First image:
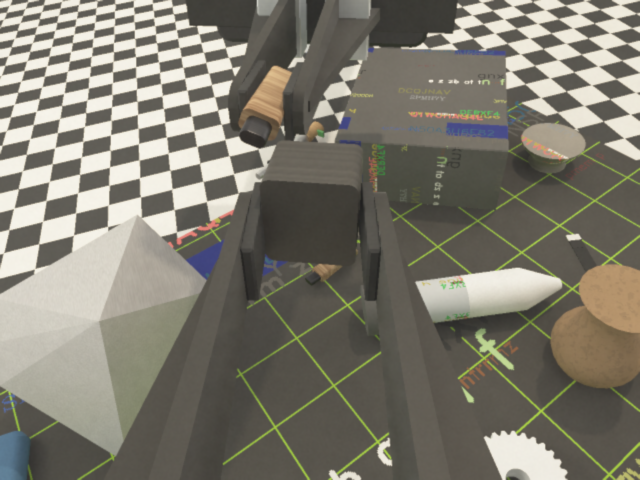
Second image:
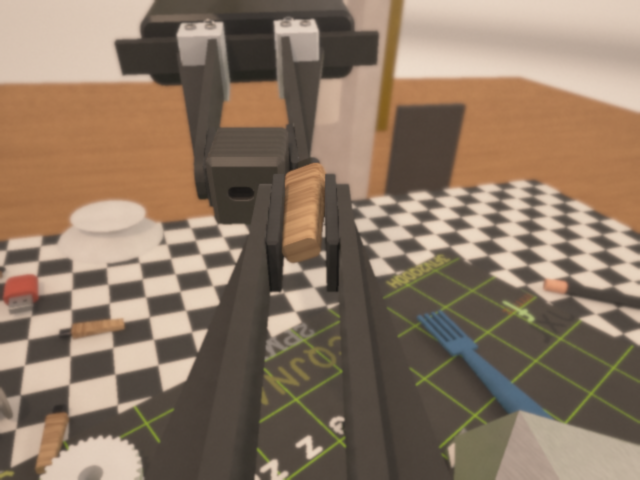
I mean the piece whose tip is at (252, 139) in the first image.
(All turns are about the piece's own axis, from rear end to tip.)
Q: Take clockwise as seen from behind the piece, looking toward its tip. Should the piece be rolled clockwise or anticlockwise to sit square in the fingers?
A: Clockwise
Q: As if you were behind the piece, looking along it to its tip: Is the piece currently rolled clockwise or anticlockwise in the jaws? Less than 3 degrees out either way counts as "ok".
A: Anticlockwise
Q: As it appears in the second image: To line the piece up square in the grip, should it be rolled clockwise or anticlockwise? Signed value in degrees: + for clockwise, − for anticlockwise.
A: 22.4
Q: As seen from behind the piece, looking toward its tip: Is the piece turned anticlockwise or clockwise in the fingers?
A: Anticlockwise
